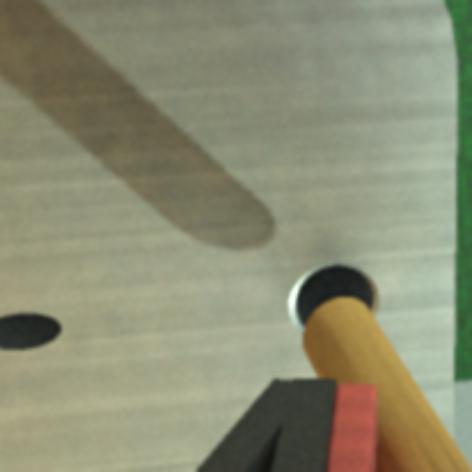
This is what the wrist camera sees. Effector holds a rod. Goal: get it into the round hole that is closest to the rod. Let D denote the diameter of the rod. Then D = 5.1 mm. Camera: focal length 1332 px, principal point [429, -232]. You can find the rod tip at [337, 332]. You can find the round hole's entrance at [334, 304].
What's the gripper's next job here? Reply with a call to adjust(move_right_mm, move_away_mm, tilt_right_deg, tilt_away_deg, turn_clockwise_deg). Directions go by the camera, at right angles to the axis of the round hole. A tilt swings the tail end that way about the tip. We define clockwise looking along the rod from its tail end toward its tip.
adjust(0.1, 0.0, -13, -2, 0)
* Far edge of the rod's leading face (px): [342, 365]
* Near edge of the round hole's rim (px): [328, 268]
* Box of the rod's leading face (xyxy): [302, 297, 372, 367]
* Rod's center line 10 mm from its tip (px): [390, 420]
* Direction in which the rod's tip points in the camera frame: [-0.39, -0.16, 0.91]
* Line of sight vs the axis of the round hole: 33 degrees
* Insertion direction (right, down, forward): [-0.16, -0.18, 0.97]
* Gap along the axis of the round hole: 3.4 mm
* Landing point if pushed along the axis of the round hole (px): [333, 304]
